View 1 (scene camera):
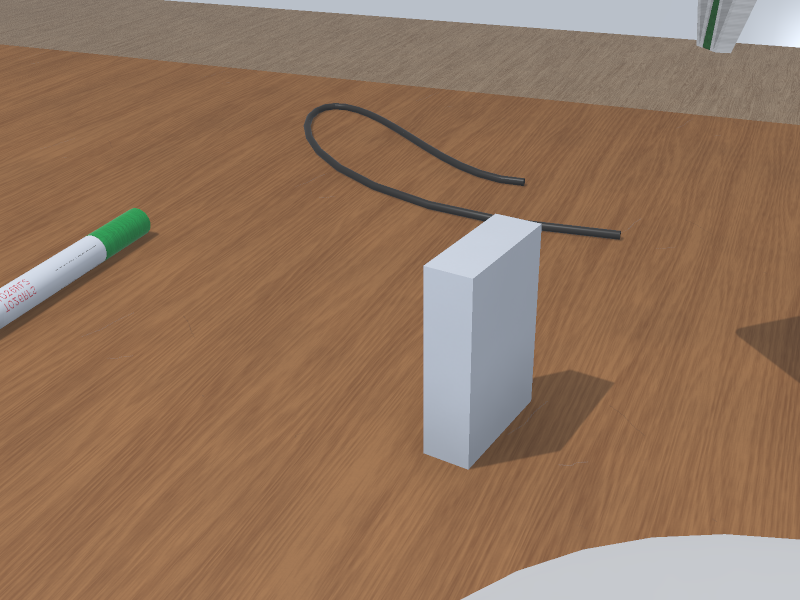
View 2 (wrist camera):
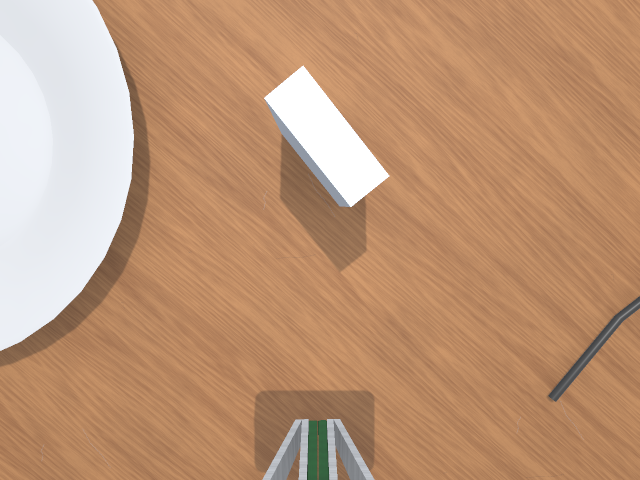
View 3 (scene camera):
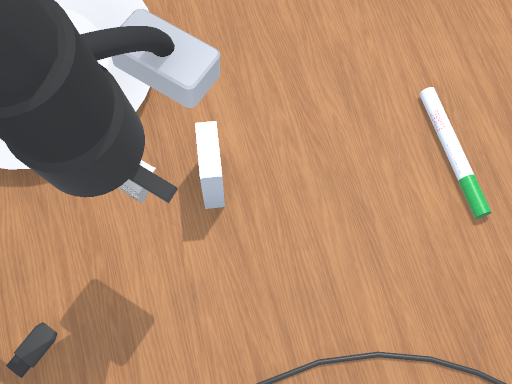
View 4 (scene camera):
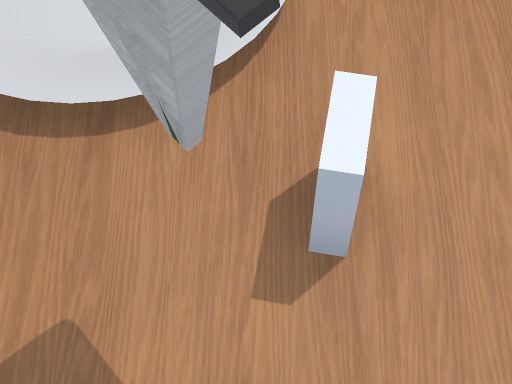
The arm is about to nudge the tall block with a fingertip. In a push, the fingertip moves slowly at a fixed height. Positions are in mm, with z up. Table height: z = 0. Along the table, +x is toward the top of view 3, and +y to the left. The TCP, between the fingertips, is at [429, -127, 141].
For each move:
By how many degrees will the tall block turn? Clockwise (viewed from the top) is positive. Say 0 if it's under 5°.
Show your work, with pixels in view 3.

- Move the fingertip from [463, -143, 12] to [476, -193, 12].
Center of mass: [210, 166]
Path: [178, 210] to [231, 197]
Looking along the push, its line passes 24 mm right of the center of mass.
Pushing on the right turns it counterclockwise.
Answer: -43
